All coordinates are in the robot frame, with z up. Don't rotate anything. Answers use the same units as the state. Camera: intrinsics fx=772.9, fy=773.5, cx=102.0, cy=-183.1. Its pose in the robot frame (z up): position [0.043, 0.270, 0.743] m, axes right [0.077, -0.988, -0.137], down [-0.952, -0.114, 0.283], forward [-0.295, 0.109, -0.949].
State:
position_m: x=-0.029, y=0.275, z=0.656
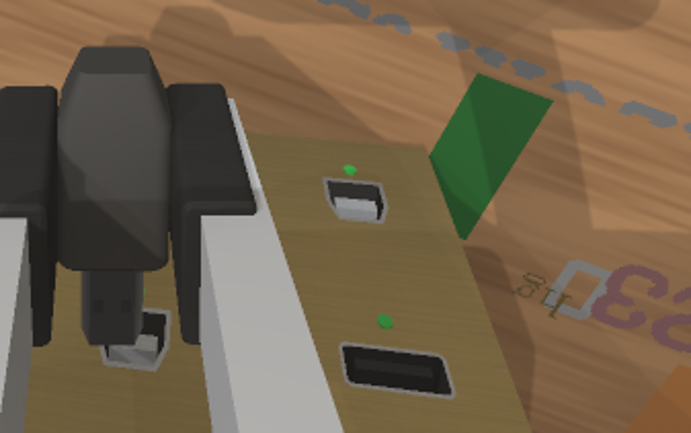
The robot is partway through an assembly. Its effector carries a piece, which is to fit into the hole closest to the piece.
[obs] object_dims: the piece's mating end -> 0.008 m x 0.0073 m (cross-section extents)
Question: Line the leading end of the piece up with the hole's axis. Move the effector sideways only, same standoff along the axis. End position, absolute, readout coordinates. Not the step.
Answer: x=-0.029, y=0.272, z=0.654
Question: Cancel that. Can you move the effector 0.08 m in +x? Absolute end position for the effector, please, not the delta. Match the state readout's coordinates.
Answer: x=0.051, y=0.275, z=0.656
